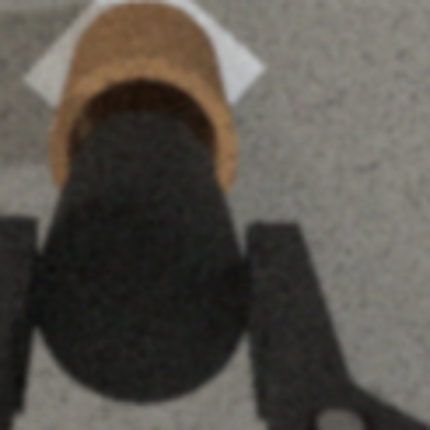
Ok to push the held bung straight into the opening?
Yes. It's lined up and straight, so push it straight in.

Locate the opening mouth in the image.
[142, 152]

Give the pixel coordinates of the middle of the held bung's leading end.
[142, 183]

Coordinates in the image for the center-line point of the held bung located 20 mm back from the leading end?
[141, 230]

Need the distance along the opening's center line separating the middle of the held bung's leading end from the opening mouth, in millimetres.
15.5 mm

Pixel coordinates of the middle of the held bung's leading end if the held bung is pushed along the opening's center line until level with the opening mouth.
[143, 153]

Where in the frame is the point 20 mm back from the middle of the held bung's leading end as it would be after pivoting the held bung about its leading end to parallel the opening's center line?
[141, 230]

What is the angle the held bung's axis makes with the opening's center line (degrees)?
0°
